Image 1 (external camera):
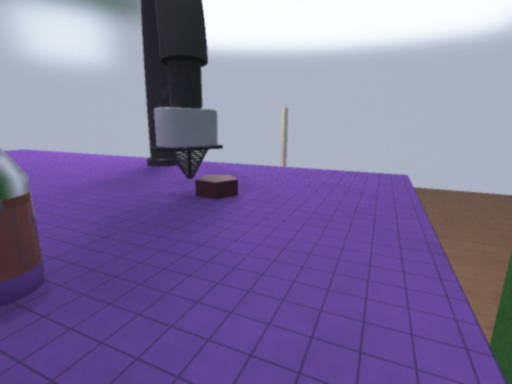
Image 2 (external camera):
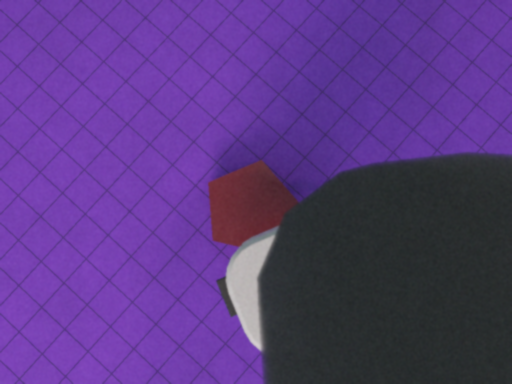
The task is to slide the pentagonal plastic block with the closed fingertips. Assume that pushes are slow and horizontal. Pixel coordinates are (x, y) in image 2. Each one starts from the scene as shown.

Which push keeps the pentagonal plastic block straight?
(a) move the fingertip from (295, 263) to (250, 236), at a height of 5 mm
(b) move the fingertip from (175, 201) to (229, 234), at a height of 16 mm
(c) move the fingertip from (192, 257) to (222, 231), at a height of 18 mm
(c)

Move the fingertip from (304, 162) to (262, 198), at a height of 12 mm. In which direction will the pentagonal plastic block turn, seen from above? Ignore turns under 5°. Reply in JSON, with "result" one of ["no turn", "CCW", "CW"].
{"result": "no turn"}

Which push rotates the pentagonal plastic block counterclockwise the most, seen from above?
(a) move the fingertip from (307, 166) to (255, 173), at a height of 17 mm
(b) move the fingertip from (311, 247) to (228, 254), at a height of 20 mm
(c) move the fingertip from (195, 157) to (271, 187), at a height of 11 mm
(a)
